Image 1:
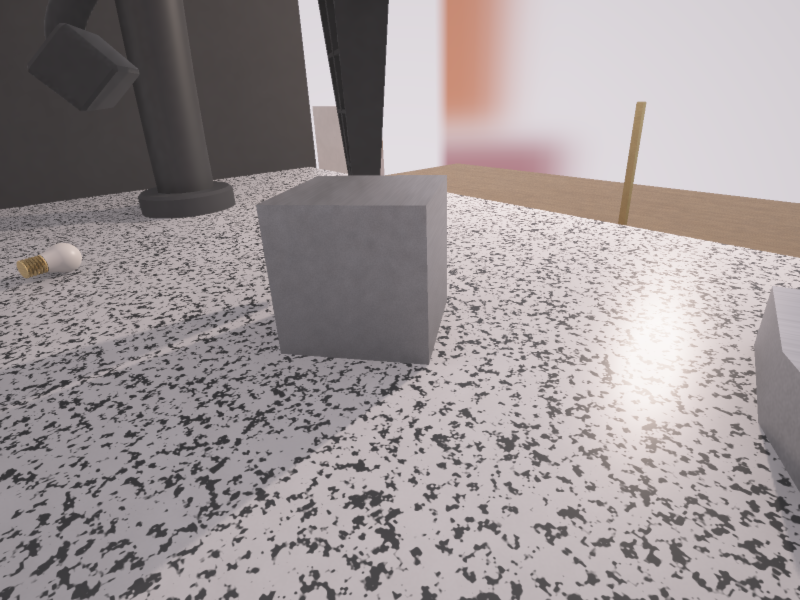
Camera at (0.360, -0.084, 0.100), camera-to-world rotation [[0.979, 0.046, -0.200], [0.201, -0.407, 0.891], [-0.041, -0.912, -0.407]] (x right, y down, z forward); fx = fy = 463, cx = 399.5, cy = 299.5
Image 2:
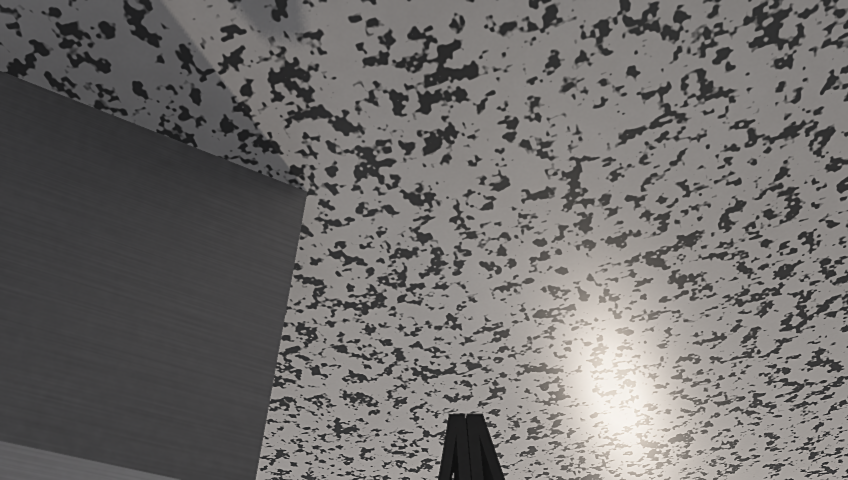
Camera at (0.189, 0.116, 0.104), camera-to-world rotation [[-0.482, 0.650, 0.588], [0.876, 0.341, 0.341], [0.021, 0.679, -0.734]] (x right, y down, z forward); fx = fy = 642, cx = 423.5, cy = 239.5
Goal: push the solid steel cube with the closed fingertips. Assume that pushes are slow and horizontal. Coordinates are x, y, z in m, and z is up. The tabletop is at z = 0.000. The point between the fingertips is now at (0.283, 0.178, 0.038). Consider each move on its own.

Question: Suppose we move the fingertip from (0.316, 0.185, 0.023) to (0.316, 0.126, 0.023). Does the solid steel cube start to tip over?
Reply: No.

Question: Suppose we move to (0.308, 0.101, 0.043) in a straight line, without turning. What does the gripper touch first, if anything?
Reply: The solid steel cube

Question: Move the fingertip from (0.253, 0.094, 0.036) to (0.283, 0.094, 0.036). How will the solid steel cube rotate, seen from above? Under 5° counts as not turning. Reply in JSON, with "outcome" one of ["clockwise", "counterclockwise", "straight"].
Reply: {"outcome": "counterclockwise"}

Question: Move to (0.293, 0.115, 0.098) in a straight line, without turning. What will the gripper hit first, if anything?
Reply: Nothing

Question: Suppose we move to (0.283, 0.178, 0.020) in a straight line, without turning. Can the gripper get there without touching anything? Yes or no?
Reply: Yes

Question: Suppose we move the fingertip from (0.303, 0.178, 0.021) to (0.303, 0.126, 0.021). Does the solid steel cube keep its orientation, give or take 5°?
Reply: Yes

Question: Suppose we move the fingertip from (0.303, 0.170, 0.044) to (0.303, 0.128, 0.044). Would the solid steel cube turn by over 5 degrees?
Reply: No
